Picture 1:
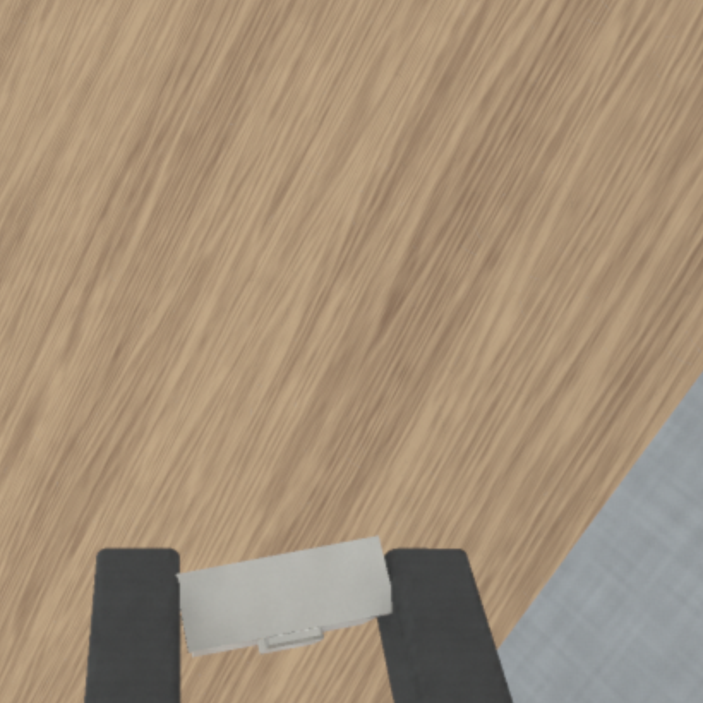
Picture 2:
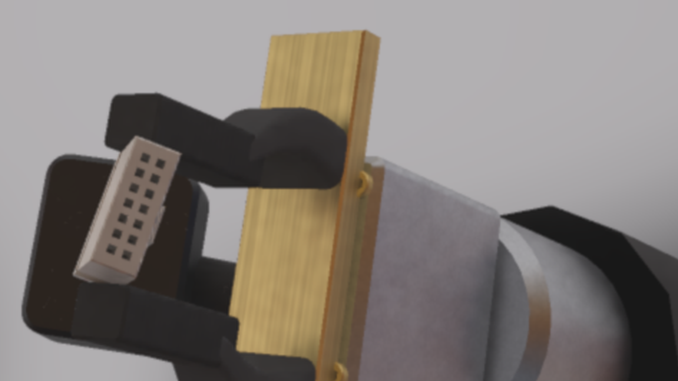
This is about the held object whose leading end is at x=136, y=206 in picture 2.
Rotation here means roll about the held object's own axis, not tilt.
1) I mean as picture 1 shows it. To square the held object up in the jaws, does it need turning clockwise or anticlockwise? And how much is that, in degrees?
clockwise, 10.8°
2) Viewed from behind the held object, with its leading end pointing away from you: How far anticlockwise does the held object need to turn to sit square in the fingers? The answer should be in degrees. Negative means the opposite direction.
-10.8
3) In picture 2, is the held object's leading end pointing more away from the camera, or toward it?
toward
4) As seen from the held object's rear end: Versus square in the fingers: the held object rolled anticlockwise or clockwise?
anticlockwise
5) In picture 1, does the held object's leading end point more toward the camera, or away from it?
away
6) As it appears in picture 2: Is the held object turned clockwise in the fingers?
yes
